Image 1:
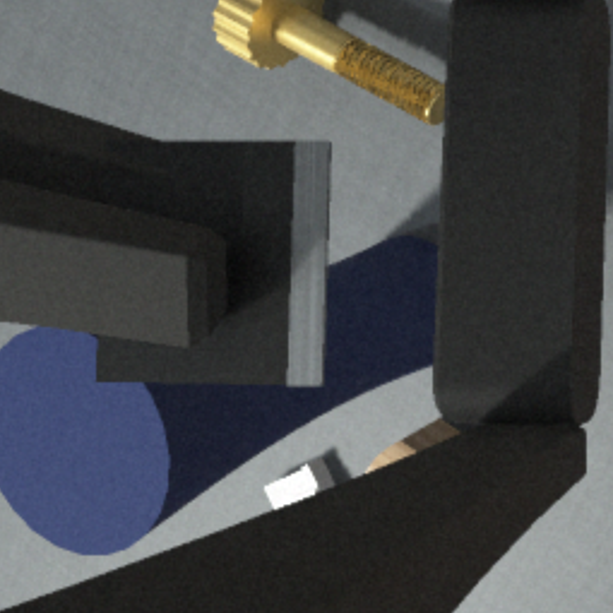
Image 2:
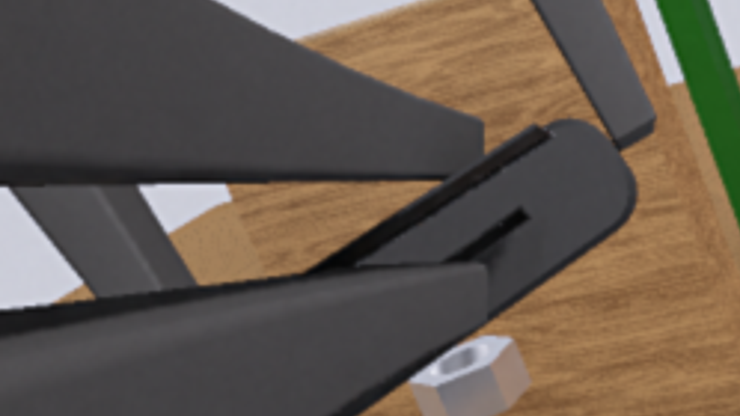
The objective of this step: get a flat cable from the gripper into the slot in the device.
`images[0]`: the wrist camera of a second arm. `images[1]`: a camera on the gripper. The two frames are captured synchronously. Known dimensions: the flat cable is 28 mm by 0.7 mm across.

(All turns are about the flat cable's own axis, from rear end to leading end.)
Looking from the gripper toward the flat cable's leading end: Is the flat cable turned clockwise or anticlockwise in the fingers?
anticlockwise
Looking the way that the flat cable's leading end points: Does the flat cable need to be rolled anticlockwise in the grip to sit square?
no
